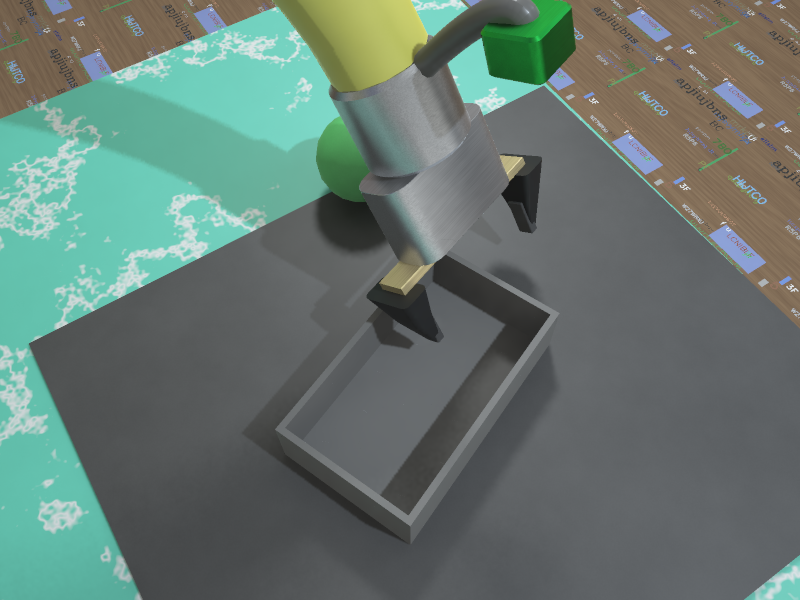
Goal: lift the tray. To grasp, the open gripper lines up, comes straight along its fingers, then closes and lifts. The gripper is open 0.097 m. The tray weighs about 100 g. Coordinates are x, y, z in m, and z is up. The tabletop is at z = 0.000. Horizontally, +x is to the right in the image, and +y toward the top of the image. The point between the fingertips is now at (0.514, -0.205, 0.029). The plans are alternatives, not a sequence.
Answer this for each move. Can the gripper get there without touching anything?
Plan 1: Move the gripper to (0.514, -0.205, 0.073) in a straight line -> Yes.
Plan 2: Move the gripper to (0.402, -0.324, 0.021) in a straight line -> No.
